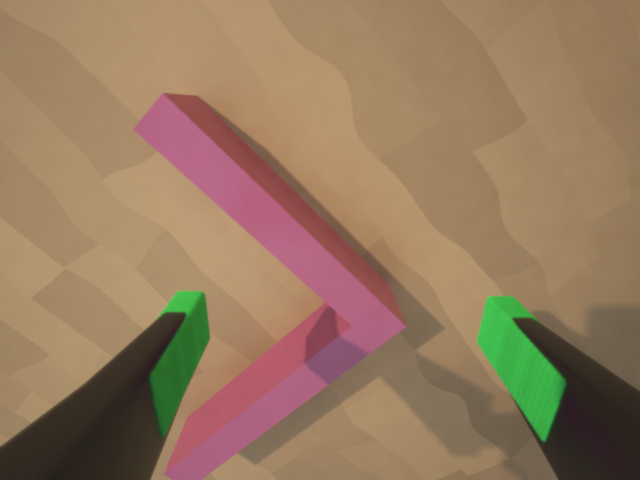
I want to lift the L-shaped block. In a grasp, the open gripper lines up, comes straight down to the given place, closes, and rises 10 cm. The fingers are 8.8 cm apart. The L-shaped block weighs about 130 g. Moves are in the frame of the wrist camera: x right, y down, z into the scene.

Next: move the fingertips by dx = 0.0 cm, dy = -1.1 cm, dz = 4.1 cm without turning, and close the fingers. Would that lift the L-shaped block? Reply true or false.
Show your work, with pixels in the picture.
Open fingertips: (239, 269) and (437, 272)
Their height above the table: 1.9 cm
Way in: clear.
The fingers overlap it by 1.6 cm from their tips.
Width at the pads: 4.1 cm
Once gripped, the pads press on it head-on.
Weight: about 130 g
Center of mass: (276, 316), 3.9 cm horizontally from the middle of where it's gripped
The pads can hold that.
Answer: true
